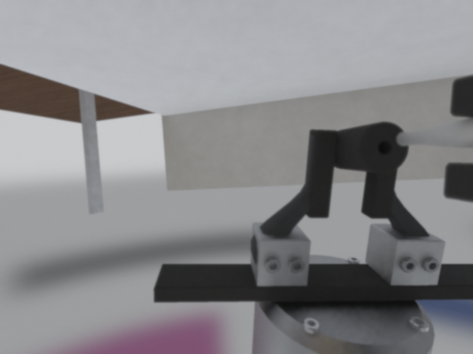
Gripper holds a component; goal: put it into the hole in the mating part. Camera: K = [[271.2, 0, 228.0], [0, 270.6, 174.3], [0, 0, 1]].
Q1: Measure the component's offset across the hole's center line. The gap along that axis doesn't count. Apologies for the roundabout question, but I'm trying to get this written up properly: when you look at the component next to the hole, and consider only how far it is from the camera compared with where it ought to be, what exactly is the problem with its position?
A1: It's too far from the camera
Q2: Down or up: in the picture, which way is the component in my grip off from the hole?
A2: up
